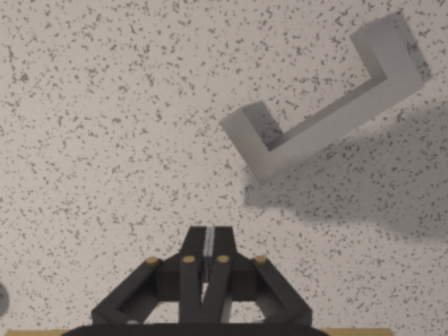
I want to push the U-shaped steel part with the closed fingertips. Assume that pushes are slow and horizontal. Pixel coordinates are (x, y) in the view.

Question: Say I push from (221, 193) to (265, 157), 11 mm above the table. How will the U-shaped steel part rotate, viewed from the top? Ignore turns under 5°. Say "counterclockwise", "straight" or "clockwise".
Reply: straight
